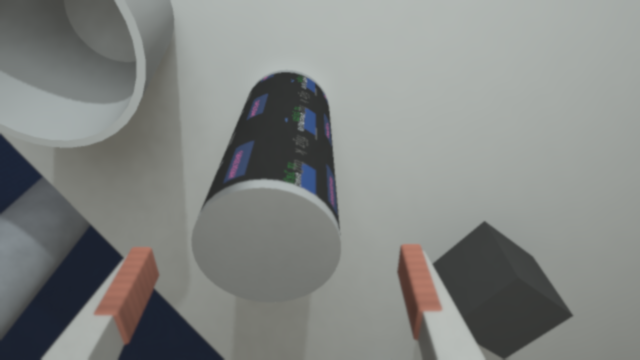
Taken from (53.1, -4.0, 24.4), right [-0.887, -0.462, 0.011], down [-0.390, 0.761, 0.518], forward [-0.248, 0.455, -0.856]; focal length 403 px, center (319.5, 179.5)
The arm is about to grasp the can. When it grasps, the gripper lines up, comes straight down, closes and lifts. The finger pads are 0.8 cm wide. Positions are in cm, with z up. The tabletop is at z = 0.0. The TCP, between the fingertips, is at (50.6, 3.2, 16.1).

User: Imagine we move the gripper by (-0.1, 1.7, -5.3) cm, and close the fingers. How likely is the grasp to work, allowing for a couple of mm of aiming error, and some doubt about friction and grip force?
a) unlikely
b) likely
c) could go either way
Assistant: b
